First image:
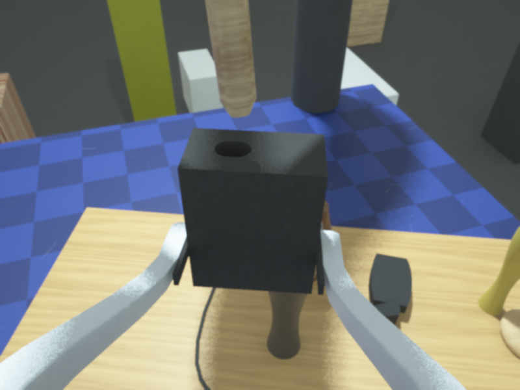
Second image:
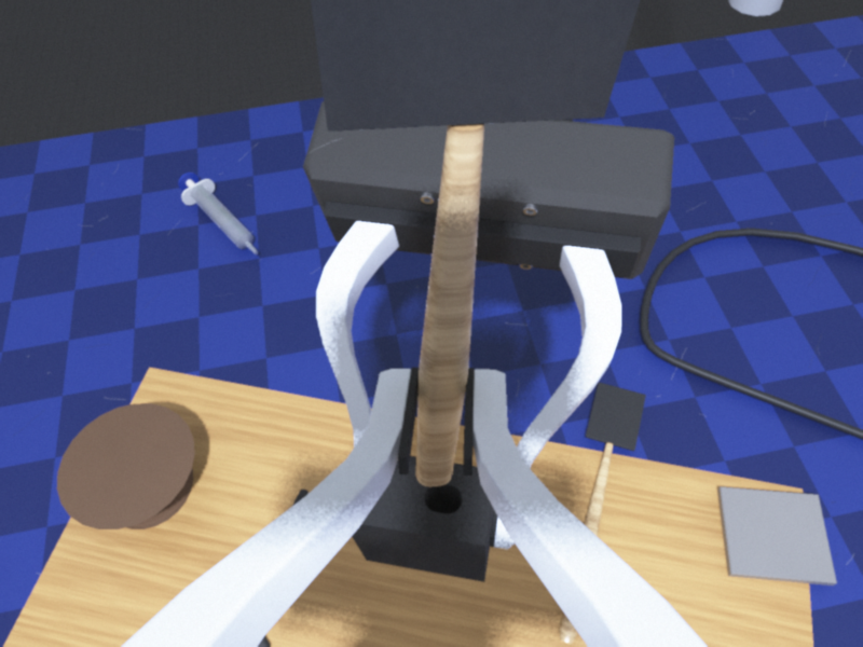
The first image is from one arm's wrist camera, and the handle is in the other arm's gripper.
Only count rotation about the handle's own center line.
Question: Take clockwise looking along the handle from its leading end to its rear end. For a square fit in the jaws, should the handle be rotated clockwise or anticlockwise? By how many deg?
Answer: 8° anticlockwise
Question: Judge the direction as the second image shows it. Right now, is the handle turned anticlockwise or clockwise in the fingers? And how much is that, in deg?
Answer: 8° anticlockwise
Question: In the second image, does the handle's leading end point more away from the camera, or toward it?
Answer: Away
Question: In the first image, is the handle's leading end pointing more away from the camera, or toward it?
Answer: Away
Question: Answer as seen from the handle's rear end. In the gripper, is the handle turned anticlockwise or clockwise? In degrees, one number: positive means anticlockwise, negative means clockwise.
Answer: 8
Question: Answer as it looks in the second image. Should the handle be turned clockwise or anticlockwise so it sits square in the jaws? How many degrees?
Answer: 8° clockwise
